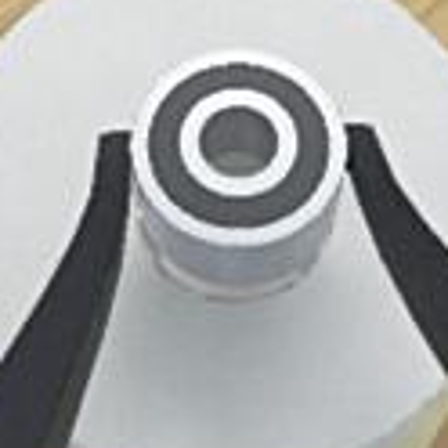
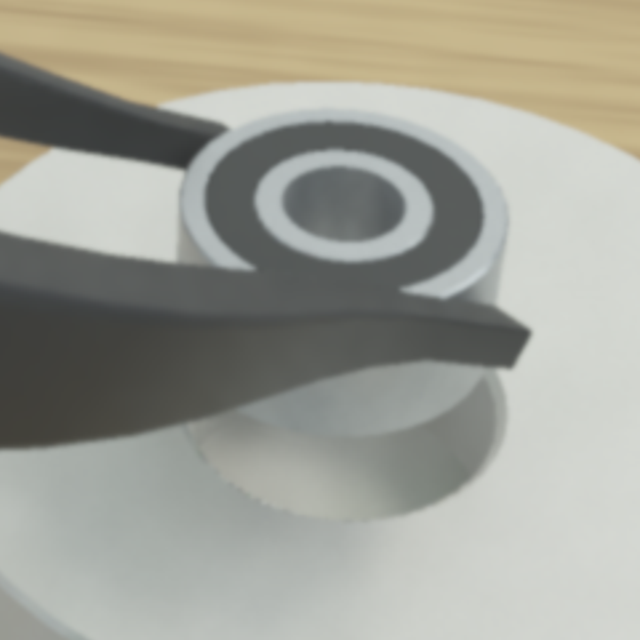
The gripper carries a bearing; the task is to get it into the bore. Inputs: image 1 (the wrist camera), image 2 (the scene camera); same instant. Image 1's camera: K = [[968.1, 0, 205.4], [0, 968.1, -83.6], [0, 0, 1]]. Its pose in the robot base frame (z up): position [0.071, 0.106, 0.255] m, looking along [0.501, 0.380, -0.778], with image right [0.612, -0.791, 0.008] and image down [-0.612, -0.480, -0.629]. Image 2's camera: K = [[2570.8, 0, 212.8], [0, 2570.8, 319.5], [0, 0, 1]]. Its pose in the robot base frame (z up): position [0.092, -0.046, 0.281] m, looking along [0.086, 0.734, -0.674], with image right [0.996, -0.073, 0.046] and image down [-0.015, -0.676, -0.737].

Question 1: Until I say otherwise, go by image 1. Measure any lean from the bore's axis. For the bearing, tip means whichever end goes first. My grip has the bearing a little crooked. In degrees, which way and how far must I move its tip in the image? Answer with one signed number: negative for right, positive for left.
2°
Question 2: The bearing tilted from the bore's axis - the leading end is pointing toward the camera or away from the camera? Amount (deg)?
1° toward
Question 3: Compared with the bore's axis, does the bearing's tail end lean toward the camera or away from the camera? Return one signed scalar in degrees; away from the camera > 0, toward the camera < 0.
+1
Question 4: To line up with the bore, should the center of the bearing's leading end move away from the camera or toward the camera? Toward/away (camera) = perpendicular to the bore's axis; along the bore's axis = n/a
away
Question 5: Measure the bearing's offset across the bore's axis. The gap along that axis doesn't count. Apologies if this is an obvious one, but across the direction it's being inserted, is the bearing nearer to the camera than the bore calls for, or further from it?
nearer
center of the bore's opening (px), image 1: (234, 199)
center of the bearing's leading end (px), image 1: (238, 186)
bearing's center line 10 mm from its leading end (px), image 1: (238, 158)
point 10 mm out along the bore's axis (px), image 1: (235, 174)
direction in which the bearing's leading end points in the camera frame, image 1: [0.02, 0.65, 0.76]
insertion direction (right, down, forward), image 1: [-0.01, 0.63, 0.78]
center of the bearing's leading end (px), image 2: (331, 327)
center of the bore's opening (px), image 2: (341, 399)
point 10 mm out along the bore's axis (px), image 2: (349, 327)
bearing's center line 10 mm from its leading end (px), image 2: (339, 249)
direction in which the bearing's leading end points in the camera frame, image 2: [-0.04, 0.76, 0.65]
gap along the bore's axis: 12 mm
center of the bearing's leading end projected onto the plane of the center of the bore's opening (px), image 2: (322, 412)
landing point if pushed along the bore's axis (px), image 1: (235, 215)
